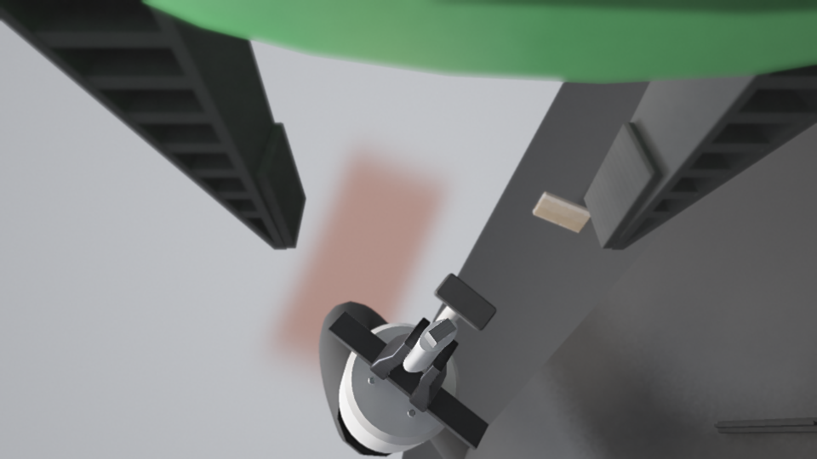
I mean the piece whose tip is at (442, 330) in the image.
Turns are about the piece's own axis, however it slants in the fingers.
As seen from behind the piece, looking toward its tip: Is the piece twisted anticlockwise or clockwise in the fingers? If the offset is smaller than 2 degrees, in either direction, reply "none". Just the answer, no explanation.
anticlockwise
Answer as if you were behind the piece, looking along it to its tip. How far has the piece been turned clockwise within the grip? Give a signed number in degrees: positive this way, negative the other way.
-17
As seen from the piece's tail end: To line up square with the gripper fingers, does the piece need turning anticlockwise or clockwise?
clockwise
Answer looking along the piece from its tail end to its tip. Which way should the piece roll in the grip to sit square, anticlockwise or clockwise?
clockwise
